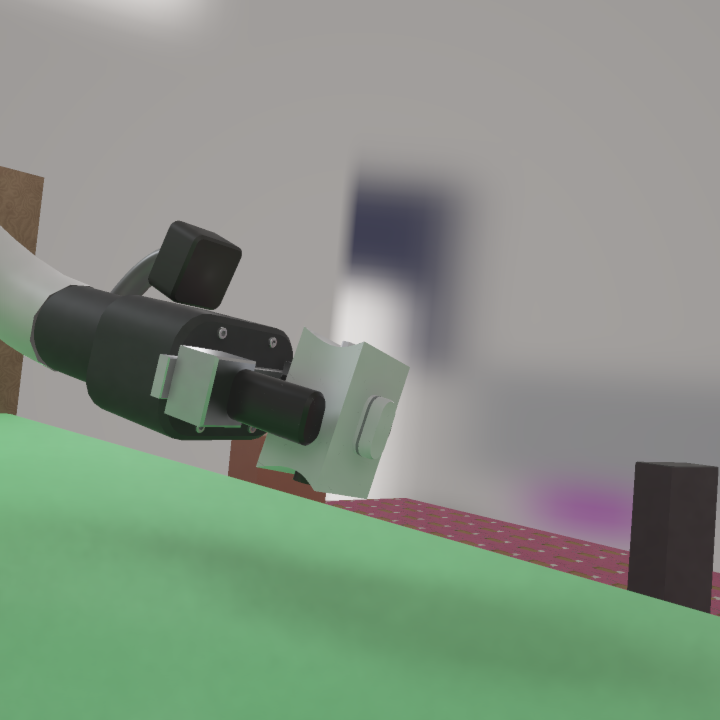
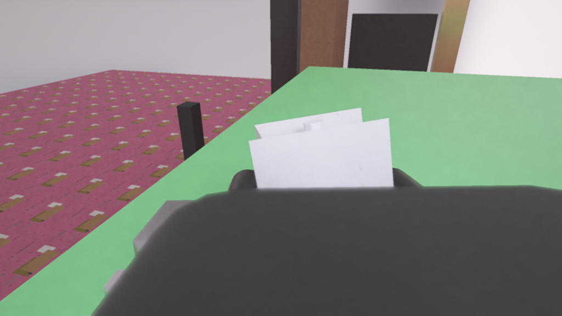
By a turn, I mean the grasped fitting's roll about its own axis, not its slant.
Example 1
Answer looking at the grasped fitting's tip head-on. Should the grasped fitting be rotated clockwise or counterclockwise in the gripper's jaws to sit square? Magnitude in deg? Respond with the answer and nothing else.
Counterclockwise, 9°
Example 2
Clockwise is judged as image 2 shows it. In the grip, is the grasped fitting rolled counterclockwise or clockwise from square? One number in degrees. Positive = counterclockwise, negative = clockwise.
9
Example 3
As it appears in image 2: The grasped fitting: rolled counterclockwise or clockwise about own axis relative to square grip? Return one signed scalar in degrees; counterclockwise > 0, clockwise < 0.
9
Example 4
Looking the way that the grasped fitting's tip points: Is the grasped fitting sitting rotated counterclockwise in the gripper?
Yes
